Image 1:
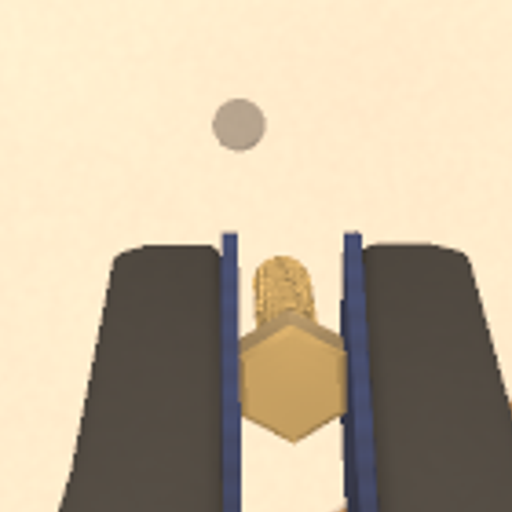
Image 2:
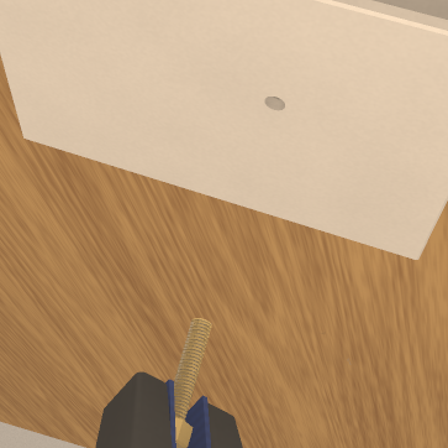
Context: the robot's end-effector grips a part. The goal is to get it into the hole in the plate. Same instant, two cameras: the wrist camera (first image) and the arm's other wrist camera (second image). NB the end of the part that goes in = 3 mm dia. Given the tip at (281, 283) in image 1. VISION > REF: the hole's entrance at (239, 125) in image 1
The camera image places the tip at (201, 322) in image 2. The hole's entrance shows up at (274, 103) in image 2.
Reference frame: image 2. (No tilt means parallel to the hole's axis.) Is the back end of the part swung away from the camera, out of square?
No
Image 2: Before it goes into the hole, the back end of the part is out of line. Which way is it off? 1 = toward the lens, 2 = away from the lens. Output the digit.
1
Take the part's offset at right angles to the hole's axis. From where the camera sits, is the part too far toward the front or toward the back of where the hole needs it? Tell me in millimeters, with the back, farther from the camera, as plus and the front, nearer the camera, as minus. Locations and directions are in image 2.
-2.2 mm
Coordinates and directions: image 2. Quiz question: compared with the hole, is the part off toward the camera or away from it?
Toward it
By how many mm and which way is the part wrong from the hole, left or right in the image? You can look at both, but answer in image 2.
1.7 mm right
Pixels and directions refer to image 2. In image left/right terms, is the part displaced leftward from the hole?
No
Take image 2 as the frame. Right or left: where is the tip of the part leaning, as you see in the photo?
left
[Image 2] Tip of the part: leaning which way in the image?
Left
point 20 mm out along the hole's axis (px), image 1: (263, 171)
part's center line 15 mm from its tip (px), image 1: (290, 368)
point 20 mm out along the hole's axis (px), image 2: (233, 208)
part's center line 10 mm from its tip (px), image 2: (182, 388)
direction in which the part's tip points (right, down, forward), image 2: [0.28, -0.86, 0.42]
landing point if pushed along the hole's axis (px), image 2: (288, 99)
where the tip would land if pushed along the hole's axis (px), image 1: (229, 166)
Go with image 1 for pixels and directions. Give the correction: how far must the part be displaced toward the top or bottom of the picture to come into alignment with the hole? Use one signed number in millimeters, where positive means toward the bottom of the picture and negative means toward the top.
-2.7 mm
